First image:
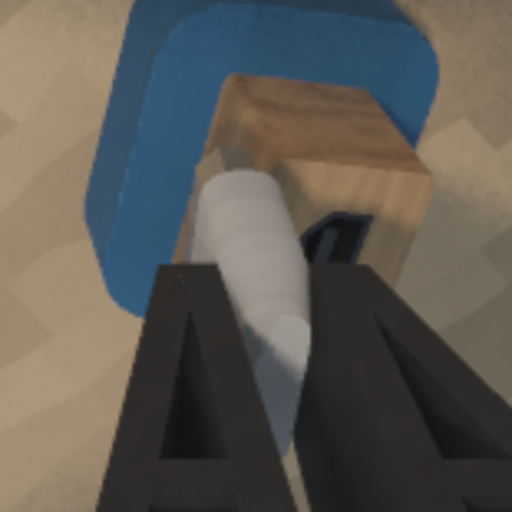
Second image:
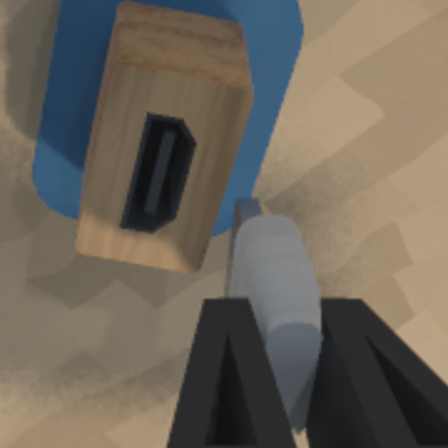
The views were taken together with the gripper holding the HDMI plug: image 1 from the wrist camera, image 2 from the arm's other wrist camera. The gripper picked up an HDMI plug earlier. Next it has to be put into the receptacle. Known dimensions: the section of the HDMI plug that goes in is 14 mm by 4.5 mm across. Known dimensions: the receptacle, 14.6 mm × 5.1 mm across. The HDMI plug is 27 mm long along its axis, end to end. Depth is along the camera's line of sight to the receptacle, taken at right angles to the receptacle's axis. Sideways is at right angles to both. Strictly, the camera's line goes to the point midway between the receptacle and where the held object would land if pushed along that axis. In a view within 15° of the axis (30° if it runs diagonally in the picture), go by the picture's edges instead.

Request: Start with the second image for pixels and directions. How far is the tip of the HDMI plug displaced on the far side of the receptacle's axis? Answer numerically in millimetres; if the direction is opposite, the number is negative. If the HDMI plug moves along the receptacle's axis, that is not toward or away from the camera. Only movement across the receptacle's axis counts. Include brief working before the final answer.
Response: The second image: leading end at (247, 246), receptacle at (159, 177)
The first image: leading end at (213, 210), receptacle at (317, 282)
Let g be the gap along the axis, d the offset away from the second image's camera, and s the offset to the right in the second image
s ≈ 10.0 mm
In the second image it looks 8.6 mm out along the axis: 0.51 g + 0.86 d - 0.07 s = 8.6
In the first image it looks -10.4 mm out along the axis: 0.61 g - 0.73 d - 0.31 s = -10.4
Solving: g = 0.6 mm, d = 10.5 mm
=> 10.5
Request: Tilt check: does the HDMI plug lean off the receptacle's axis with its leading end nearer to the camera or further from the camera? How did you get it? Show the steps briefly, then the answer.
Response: Leading end at (247, 246)
20 mm back along its center line: (274, 343)
If it were straight, that would be at (258, 349)
The difference has a component of 4.5 px nearer to the camera
At about 7.06 px/mm, that's 4.5 / 7.06 = 0.6 mm
Its back end leans asin(0.6 / 20) = 2° that way, so its leading end points further from the camera
=> Further
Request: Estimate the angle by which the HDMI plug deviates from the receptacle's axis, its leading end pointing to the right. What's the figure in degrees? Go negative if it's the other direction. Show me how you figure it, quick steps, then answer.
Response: Leading end at (247, 246)
20 mm back along its center line: (274, 343)
If it were straight, that would be at (258, 349)
The difference has a component of 16.2 px to the right
At about 9.36 px/mm, that's 16.2 / 9.36 = 1.7 mm
Its back end leans asin(1.7 / 20) = 5° that way, so its leading end points to the left
=> -5
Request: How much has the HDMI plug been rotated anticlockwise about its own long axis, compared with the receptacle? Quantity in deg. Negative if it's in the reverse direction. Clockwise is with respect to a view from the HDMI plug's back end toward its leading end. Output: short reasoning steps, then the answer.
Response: Across its leading end, its midline runs from (229, 246) to (265, 246)
Matched to the receptacle, that would run from (229, 243) to (264, 248)
So it's rolled about 9° anticlockwise
=> 9
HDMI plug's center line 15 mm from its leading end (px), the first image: (239, 304)
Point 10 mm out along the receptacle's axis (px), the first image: (348, 340)
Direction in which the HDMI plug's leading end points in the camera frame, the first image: [0.00, -0.61, 0.80]
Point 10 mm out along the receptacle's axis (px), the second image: (159, 223)
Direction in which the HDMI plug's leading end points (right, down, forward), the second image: [0.00, -0.61, 0.80]
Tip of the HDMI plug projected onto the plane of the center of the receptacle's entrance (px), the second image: (246, 244)
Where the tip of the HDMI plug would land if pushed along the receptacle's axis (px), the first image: (212, 207)
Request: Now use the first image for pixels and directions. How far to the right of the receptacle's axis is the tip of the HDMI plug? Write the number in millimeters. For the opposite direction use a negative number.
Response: -5.6
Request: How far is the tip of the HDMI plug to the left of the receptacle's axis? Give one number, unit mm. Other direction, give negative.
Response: 5.6
